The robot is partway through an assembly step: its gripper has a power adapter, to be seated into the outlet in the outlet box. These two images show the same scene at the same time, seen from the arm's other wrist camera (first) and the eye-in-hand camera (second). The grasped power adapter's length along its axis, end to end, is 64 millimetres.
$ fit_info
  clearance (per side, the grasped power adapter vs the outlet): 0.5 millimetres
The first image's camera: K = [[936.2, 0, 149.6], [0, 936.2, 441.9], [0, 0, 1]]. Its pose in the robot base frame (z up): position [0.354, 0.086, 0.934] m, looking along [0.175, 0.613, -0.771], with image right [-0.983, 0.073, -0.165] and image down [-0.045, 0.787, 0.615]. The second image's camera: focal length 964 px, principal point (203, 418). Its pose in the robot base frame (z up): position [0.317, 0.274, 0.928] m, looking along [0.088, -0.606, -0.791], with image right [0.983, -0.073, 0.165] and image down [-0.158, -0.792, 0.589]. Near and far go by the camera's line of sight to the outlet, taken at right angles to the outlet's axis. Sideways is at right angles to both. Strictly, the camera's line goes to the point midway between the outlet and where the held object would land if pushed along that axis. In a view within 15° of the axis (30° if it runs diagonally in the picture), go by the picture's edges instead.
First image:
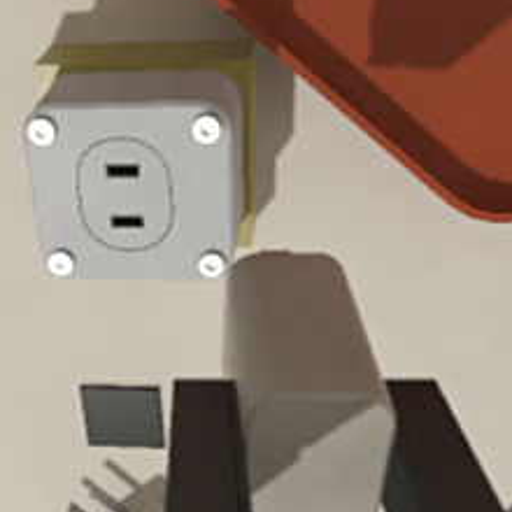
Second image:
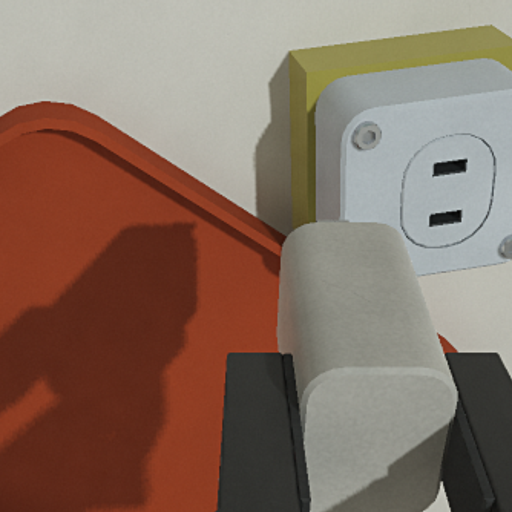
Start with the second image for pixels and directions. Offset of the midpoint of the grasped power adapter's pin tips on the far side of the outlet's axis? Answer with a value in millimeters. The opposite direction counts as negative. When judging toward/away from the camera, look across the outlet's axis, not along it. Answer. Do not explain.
-25
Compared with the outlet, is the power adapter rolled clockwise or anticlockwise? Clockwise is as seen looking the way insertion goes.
clockwise
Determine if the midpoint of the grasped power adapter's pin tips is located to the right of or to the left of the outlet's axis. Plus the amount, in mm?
left, 27 mm
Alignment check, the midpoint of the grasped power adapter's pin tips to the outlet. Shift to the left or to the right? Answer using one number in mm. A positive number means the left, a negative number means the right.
-27
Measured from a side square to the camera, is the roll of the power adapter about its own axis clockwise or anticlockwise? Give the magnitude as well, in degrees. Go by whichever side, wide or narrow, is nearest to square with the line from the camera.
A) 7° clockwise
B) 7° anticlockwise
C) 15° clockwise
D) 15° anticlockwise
C
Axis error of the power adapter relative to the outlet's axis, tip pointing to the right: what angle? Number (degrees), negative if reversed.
8
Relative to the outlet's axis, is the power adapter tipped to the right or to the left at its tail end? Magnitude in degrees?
left, 8°
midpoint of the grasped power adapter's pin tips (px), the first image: (272, 280)
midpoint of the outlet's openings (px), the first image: (124, 196)
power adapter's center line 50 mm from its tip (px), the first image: (303, 422)
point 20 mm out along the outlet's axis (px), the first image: (108, 234)
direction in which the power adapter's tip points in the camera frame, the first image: [0.00, -0.61, 0.79]
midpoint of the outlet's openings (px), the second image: (447, 193)
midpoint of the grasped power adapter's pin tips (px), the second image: (329, 251)
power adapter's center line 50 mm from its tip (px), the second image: (361, 397)
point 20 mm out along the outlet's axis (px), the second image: (481, 230)
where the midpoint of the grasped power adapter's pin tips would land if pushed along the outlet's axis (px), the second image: (294, 192)
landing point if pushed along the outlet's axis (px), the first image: (280, 219)
